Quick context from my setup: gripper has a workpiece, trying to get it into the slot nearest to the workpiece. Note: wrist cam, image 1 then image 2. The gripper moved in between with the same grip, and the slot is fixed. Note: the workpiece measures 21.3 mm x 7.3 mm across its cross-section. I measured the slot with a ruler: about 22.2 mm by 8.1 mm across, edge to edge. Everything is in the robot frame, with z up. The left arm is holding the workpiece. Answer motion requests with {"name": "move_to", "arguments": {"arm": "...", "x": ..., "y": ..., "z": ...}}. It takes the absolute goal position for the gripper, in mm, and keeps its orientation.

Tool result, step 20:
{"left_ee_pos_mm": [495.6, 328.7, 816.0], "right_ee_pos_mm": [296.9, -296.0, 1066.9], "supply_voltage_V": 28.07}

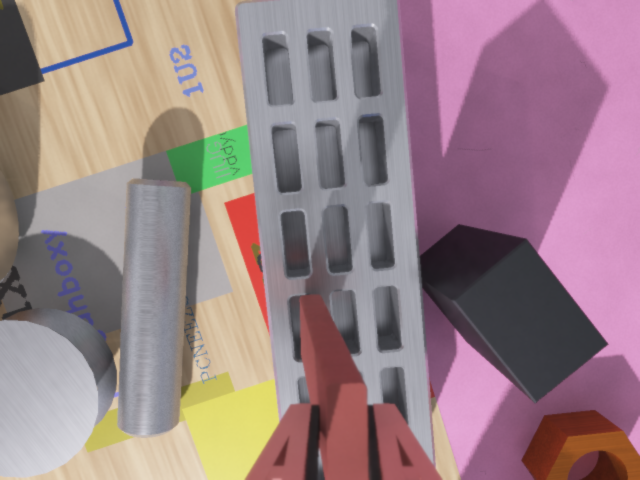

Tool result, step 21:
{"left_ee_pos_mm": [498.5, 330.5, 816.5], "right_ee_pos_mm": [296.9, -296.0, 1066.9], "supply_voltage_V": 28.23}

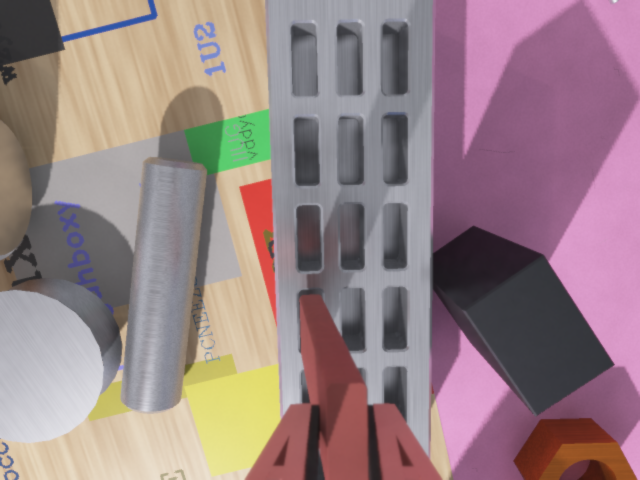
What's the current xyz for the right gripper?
[296.9, -296.0, 1066.9]
